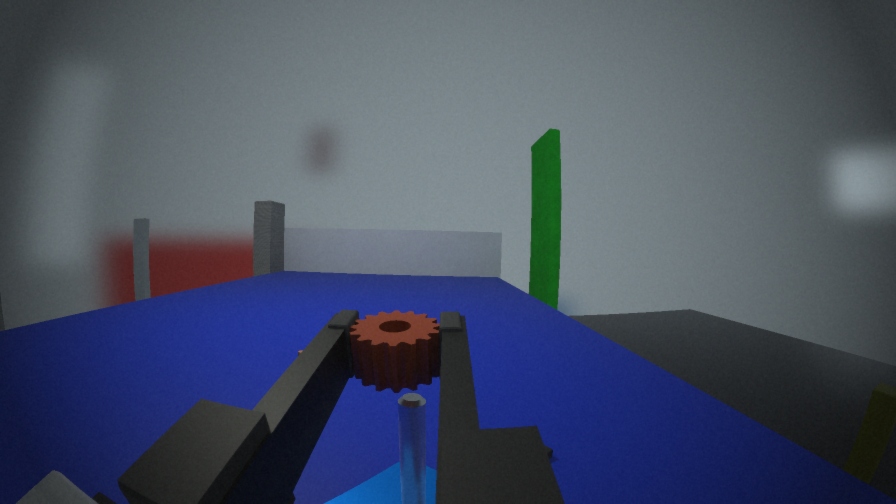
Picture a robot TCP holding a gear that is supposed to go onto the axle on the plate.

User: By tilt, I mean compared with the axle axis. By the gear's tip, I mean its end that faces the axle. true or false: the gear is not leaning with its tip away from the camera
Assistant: false

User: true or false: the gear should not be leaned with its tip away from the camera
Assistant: true

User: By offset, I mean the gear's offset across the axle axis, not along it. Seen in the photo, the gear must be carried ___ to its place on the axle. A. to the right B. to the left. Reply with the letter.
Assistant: A

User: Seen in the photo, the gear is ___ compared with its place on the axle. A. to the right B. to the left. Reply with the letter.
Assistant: B

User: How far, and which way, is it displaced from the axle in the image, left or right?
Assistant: 5.8 mm left

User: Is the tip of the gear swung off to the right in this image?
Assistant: Yes.

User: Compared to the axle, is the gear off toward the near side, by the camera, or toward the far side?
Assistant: Toward the near side, 2.2 mm.

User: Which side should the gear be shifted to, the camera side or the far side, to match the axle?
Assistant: The far side, 2.2 mm.
